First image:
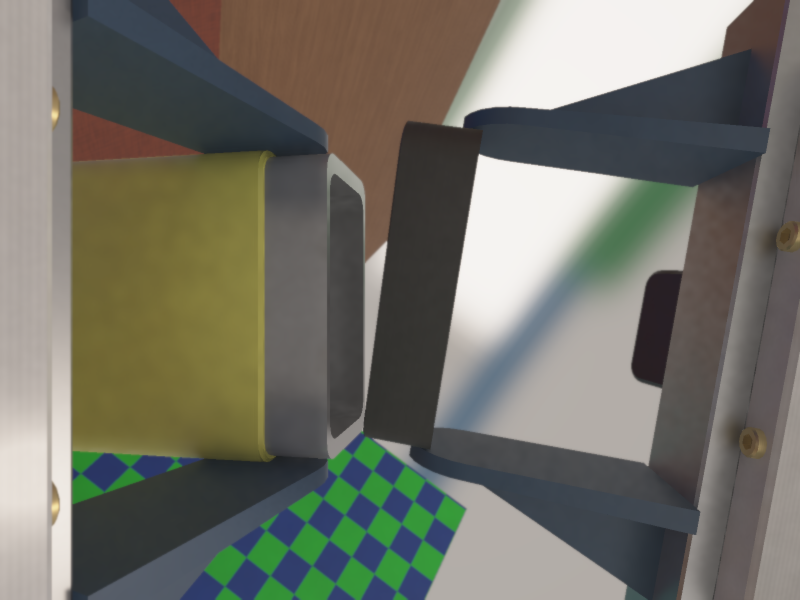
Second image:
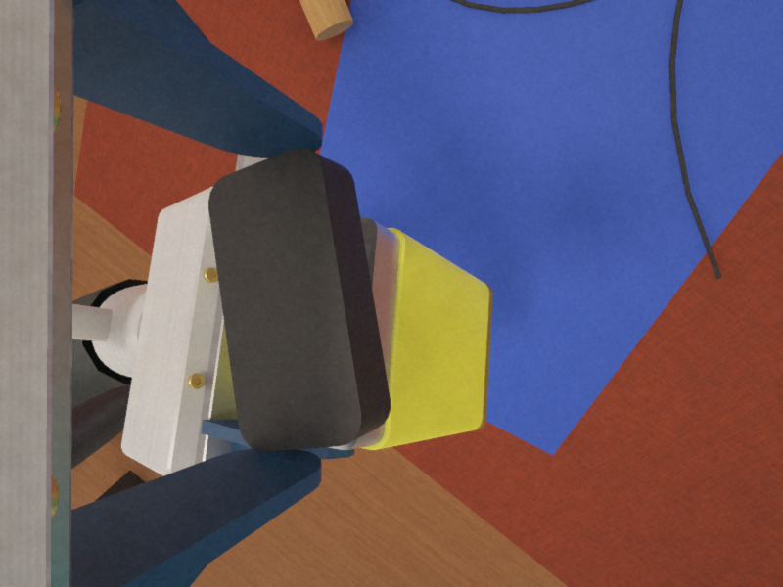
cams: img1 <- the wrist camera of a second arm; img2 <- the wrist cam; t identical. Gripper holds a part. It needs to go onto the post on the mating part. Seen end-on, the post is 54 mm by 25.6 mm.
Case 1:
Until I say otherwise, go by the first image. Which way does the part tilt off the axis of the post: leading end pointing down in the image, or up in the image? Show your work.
Leading end at (393, 280)
10 mm back along its center line: (442, 288)
If it were straight, that would be at (443, 280)
The difference has a component of 8.3 px down in the image
At about 5.07 px/mm, that's 8.3 / 5.07 = 1.6 mm
Its tail end leans asin(1.6 / 10) = 9° that way, so its leading end points up in the image
So: up

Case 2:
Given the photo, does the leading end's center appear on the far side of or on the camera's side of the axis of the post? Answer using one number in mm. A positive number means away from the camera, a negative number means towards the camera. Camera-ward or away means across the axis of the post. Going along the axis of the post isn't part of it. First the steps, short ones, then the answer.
The first image: leading end at (393, 280), post at (348, 306)
The second image: leading end at (315, 302), post at (323, 328)
Let g be the gap along the axis, d the offset away from the first image's camera, and s the offset downward in the first image
s ≈ -5.0 mm
In the first image it looks 8.9 mm out along the axis: 0.96 g + 0.28 d + 0.01 s = 8.9
In the second image it looks 3.0 mm out along the axis: 0.62 g - 0.78 d - 0.11 s = 3.0
Solving: g = 8.3 mm, d = 3.5 mm
So: 3.5

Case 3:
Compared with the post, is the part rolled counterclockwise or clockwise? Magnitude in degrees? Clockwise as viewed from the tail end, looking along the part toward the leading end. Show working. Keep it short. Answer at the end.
Across its leading end, its midline runs from (375, 414) to (413, 129)
Matched to the post, that would run from (370, 423) to (416, 136)
So it's rolled about 11° counterclockwise
So: counterclockwise, 11 deg

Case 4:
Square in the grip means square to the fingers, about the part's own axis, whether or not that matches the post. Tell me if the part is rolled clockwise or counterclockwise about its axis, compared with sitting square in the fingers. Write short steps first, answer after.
Across its leading end, its midline runs from (375, 414) to (413, 129)
Square in the fingers, that would run from (370, 423) to (416, 135)
So it's rolled about 11° counterclockwise
So: counterclockwise

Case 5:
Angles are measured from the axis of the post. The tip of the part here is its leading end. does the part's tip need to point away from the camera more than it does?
yes

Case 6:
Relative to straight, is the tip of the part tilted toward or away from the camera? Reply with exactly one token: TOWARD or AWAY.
TOWARD

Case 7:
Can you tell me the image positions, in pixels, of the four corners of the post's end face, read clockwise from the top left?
(327, 147), (365, 184), (365, 427), (327, 464)

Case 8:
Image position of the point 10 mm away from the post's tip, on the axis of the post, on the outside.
(398, 306)

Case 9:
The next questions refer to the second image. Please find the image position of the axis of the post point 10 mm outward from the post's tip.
(295, 323)

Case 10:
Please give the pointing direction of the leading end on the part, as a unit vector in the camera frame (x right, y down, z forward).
[0.42, 0.01, 0.91]

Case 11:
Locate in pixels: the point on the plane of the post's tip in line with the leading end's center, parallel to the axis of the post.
(336, 307)

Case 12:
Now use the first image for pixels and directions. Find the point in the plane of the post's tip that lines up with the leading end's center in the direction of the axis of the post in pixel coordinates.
(353, 281)
